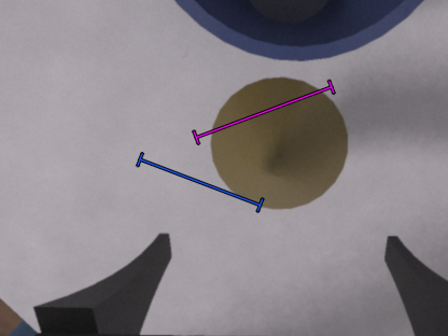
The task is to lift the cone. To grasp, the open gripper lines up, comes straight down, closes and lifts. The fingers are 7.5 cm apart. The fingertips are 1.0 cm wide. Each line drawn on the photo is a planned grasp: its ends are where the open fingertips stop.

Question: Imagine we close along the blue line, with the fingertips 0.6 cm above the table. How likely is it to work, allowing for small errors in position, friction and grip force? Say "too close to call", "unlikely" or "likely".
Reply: unlikely
